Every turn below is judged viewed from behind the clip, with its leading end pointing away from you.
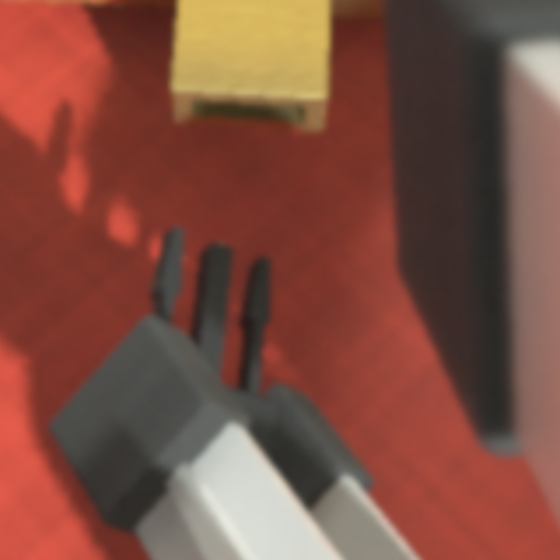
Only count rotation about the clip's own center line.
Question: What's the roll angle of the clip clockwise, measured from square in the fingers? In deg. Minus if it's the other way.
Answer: -29
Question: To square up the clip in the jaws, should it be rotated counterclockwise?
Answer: No
